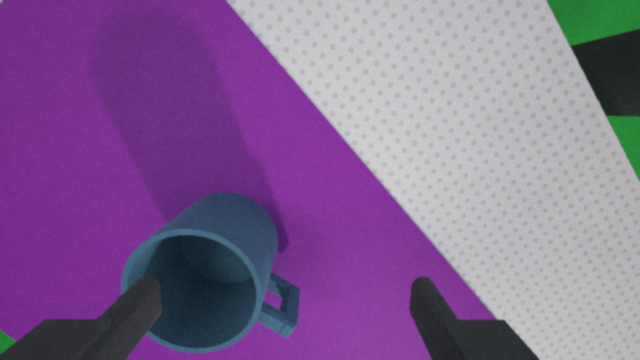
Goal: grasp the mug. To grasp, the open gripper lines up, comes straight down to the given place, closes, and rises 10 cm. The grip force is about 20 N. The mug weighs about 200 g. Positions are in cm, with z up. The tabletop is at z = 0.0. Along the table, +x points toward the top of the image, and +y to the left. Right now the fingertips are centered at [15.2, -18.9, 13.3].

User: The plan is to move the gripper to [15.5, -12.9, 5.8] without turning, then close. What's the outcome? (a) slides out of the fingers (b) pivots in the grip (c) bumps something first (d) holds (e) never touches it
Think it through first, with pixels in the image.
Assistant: Open fingertips: [122, 219] and [277, 220]
Their height above the table: 5.8 cm
Way in: clear.
The fingers overlap it by 1.8 cm from their tips.
They meet a corner or a slope.
That's too steep for friction to hold.
Answer: a

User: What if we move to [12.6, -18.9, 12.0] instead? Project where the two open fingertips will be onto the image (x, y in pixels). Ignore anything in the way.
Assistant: [182, 330] and [397, 330]

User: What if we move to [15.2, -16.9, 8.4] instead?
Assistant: [167, 241] and [344, 242]

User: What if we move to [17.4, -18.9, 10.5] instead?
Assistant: [186, 215] and [394, 217]

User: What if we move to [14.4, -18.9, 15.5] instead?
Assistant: [130, 359] and [429, 358]
